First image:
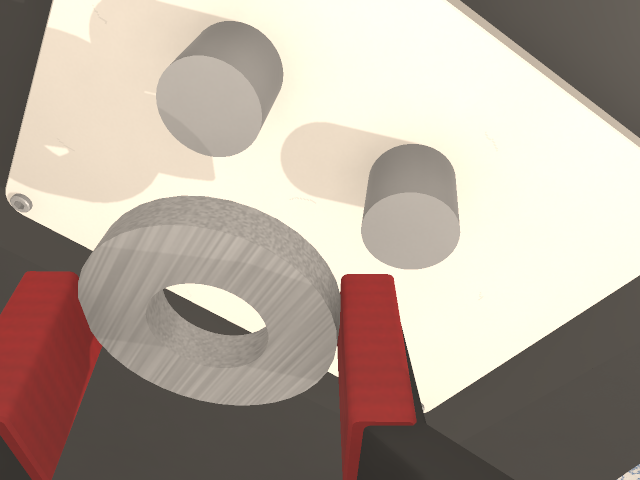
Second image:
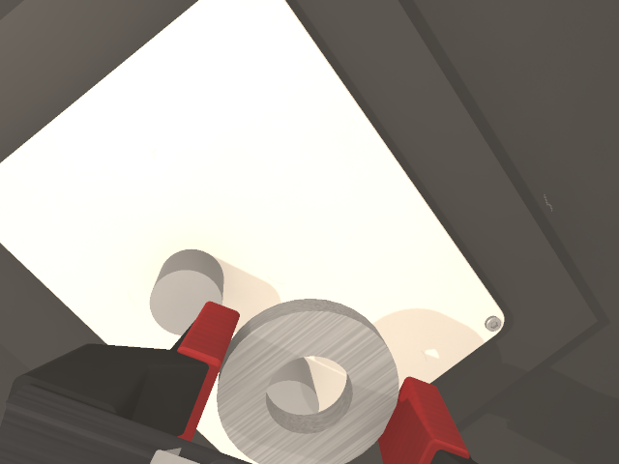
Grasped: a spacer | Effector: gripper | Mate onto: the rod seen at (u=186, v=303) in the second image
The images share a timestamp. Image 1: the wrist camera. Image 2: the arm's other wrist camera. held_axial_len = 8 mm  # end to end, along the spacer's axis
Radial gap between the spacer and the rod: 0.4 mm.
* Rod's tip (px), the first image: [409, 233]
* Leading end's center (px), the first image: [219, 296]
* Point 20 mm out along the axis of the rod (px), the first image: [407, 300]
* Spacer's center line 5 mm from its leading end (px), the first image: [211, 316]
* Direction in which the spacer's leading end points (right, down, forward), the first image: [0.13, -0.63, 0.77]
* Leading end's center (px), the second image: [306, 378]
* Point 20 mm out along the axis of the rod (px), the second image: [179, 335]
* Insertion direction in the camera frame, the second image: [-0.14, -0.27, 0.95]
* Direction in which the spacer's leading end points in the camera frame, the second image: [-0.12, -0.26, 0.96]
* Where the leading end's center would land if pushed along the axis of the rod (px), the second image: [295, 335]
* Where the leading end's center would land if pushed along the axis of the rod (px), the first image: [252, 217]

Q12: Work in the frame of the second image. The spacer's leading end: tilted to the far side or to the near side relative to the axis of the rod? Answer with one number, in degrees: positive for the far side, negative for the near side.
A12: 1

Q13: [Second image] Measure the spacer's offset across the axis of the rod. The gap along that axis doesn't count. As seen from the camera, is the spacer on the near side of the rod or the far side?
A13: far

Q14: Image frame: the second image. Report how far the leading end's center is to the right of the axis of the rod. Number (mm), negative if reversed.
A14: 32.1

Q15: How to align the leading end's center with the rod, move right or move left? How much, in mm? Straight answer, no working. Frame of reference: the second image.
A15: 32.1 mm left
